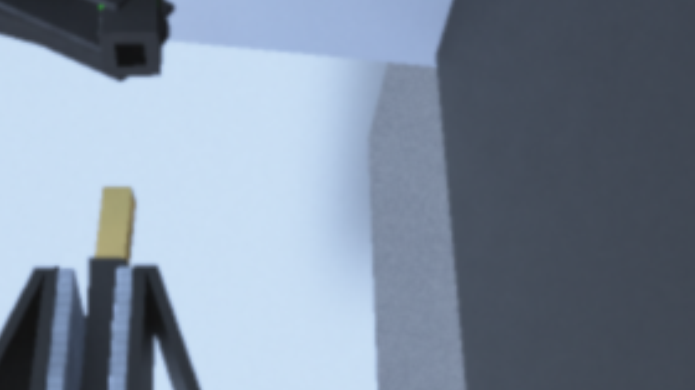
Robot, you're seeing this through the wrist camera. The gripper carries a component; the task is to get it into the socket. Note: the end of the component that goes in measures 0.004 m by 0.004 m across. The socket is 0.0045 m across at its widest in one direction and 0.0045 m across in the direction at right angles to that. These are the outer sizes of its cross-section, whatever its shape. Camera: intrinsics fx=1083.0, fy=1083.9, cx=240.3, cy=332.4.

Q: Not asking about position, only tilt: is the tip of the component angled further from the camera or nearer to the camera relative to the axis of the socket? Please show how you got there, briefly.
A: Tip at (119, 193)
20 mm back along its center line: (105, 329)
If it were straight, that would be at (112, 316)
The difference has a component of 14.8 px further from the camera
At about 4.31 px/mm, that's 14.8 / 4.31 = 3.4 mm
Its tail end leans asin(3.4 / 20) = 10° that way, so its tip points nearer to the camera
Final answer: Nearer

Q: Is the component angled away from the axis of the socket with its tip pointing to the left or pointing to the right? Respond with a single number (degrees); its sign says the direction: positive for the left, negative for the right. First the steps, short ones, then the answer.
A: Tip at (119, 193)
20 mm back along its center line: (105, 329)
If it were straight, that would be at (112, 316)
The difference has a component of 6.4 px to the left
At about 7.94 px/mm, that's 6.4 / 7.94 = 0.8 mm
Its tail end leans asin(0.8 / 20) = 2° that way, so its tip points to the right
Final answer: -2
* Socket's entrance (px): (130, 55)
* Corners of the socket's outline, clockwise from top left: (113, 43), (144, 43), (147, 66), (117, 66)
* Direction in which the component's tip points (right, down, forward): [0.05, -0.92, 0.39]
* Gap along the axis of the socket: 27.7 mm
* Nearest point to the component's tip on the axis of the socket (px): (121, 198)
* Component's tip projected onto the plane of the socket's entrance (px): (128, 50)
